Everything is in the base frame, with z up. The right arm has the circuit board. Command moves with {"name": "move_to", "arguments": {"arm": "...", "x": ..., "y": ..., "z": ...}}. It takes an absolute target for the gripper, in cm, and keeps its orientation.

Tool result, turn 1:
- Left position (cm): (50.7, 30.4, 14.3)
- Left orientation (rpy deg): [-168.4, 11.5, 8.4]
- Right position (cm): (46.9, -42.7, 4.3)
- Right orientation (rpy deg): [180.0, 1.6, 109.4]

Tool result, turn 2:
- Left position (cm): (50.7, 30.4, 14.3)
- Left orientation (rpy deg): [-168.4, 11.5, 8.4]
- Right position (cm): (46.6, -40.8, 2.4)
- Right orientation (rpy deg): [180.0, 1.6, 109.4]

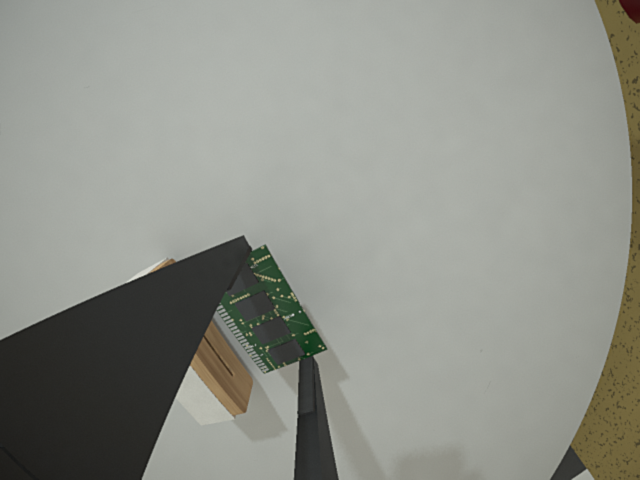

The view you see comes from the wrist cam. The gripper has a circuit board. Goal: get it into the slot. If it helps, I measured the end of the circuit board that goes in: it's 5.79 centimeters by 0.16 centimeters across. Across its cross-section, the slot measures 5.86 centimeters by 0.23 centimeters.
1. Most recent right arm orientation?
[180.0, 1.6, 109.4]
